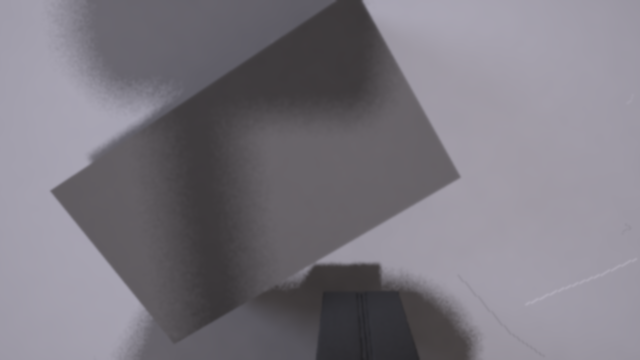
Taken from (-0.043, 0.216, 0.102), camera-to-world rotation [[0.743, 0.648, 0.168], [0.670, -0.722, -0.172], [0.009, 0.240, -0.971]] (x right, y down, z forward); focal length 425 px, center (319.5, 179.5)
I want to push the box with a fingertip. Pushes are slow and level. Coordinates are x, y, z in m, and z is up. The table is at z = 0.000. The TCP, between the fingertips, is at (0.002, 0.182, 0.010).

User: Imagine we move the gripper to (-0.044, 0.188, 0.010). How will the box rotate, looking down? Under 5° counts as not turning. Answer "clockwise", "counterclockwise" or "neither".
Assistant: clockwise
